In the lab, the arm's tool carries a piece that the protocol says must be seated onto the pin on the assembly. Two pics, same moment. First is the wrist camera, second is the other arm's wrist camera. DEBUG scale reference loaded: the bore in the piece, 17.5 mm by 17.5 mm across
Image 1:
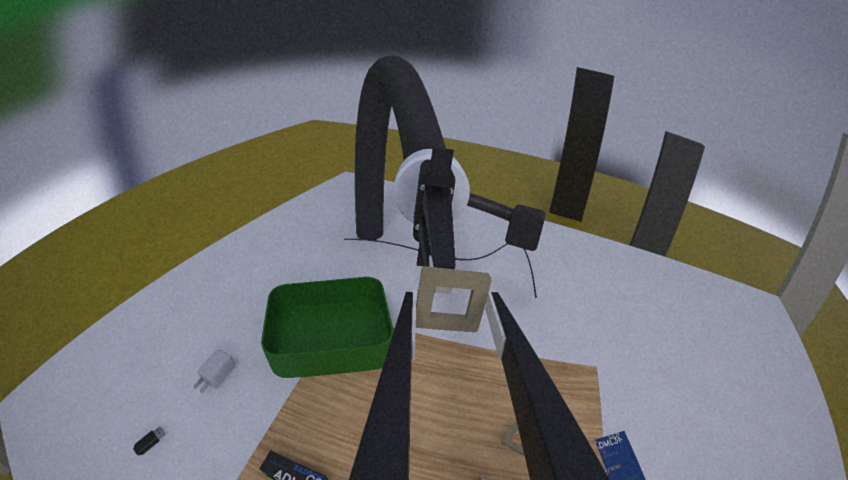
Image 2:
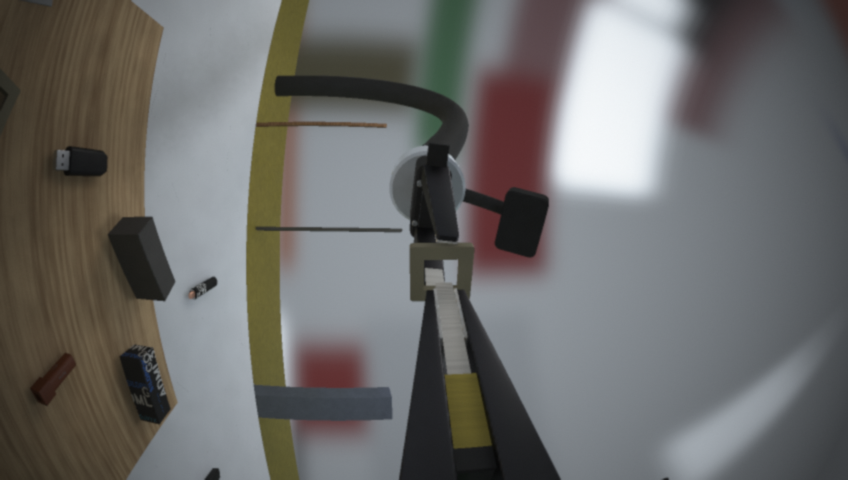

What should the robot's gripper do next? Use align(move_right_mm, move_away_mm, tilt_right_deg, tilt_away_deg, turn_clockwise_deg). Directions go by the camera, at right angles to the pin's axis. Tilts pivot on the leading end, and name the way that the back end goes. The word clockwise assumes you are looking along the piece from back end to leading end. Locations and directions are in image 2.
align(-0.1, 2.5, 0, 0, 0)
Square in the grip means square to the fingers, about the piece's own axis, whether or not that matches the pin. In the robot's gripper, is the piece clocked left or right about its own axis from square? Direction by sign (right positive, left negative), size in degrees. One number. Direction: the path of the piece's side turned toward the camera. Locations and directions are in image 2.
-6
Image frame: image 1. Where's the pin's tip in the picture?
(444, 286)
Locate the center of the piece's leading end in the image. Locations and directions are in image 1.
(450, 298)
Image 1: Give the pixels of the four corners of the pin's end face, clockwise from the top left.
(437, 279), (453, 280), (450, 294), (435, 292)
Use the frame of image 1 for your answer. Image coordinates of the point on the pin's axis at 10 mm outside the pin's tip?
(445, 298)
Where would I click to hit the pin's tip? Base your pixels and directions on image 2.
(443, 289)
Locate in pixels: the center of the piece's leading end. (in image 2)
(441, 275)
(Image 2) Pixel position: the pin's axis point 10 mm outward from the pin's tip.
(441, 279)
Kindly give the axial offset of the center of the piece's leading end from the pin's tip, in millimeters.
9.5 mm
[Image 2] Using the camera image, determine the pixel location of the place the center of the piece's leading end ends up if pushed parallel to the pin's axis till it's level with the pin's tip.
(443, 285)
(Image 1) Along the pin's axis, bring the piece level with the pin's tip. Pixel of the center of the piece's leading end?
(449, 287)
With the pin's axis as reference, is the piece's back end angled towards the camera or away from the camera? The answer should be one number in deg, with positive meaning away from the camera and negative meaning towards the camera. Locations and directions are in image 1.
0
